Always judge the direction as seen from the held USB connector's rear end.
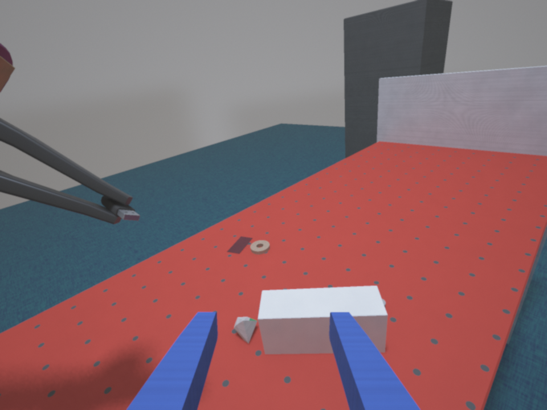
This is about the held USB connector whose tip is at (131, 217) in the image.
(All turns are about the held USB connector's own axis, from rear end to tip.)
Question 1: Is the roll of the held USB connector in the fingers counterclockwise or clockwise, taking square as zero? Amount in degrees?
15° clockwise
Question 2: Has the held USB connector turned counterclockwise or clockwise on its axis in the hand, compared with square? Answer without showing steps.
Clockwise
